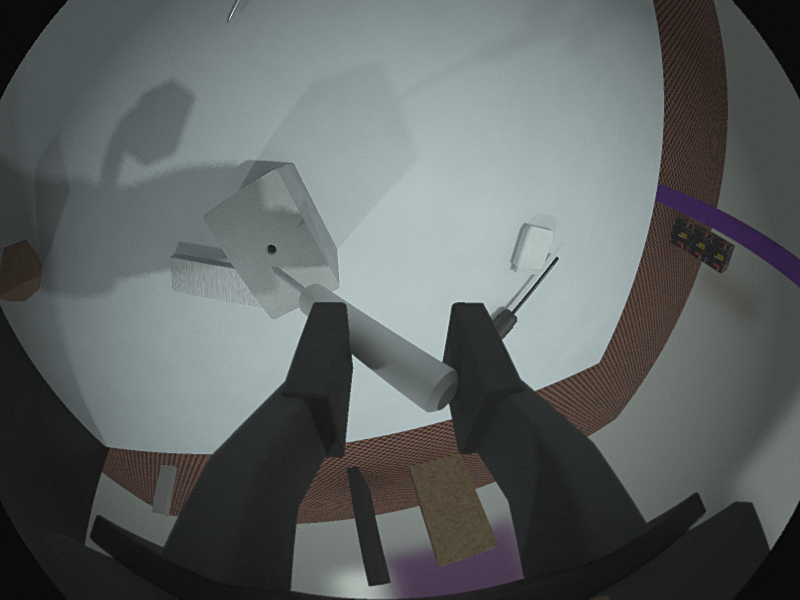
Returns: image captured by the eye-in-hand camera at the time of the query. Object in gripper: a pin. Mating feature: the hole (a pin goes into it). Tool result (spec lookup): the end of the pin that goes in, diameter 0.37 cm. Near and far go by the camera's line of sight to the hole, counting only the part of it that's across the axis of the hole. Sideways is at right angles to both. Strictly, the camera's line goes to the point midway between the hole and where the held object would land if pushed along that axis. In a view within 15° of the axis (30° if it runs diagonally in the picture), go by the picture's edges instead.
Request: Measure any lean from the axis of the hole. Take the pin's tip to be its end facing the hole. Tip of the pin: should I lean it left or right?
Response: Right.

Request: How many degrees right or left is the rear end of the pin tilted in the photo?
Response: 27° right.

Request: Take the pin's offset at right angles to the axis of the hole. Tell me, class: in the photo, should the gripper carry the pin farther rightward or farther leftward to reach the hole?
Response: It should carry it farther leftward.

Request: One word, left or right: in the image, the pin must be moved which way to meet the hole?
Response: left

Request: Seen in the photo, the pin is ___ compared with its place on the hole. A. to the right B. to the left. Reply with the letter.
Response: A

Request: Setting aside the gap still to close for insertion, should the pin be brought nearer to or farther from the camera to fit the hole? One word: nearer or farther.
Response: nearer

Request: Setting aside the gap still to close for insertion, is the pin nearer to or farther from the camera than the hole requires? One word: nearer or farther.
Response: farther
